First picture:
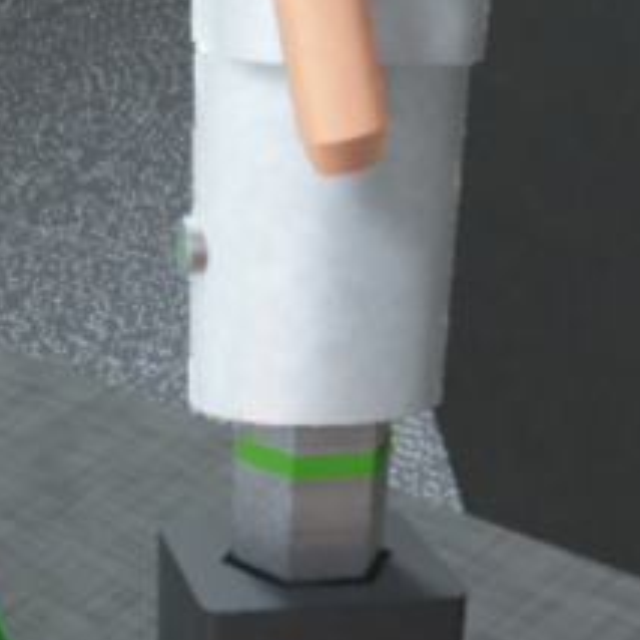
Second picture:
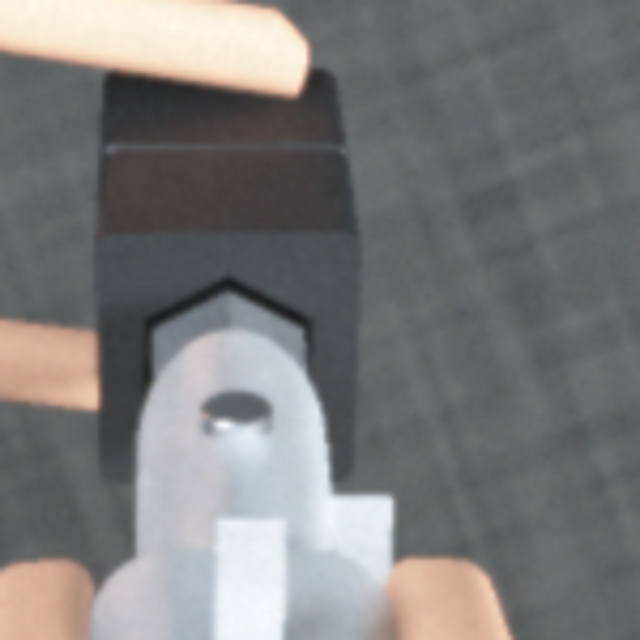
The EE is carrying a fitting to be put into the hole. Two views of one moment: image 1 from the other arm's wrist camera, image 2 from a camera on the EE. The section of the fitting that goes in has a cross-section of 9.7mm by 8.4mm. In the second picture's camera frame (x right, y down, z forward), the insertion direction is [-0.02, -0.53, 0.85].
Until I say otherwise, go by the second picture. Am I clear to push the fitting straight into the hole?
Yes. It's lined up and straight, so guide it straight in.
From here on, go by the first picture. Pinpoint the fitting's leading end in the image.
[307, 554]
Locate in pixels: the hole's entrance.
[307, 556]
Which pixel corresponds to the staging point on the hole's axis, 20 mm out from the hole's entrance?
[325, 230]
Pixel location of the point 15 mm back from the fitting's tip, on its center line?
[320, 315]
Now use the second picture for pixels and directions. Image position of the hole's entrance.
[227, 362]
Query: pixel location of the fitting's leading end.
[227, 363]
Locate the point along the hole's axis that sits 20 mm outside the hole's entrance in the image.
[236, 559]
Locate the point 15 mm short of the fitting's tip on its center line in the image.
[233, 506]
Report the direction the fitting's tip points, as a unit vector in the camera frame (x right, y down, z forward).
[-0.02, -0.53, 0.85]
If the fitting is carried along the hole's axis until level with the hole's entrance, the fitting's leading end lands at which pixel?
[227, 362]
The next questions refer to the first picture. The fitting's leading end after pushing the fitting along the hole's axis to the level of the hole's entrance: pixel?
[307, 556]
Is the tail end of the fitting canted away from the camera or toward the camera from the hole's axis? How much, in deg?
0°
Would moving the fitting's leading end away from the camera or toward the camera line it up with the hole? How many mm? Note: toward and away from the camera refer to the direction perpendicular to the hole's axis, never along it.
0 mm
